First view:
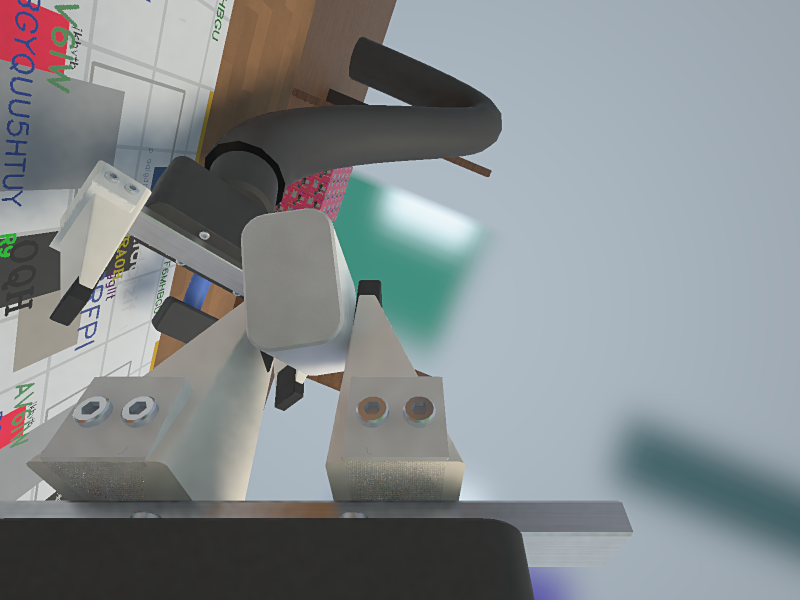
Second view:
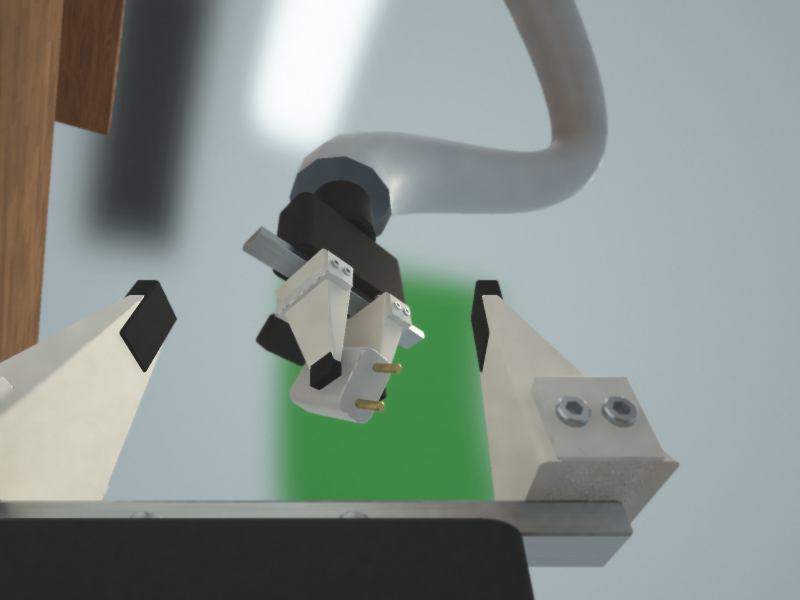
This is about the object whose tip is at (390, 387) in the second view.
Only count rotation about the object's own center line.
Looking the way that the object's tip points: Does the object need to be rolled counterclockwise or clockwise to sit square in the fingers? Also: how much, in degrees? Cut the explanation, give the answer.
9° clockwise

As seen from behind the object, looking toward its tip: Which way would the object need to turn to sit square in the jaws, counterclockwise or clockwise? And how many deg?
9° clockwise

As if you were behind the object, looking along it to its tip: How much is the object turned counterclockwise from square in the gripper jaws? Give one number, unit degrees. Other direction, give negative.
9

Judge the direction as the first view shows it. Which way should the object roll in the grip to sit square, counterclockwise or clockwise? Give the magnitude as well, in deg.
9° clockwise
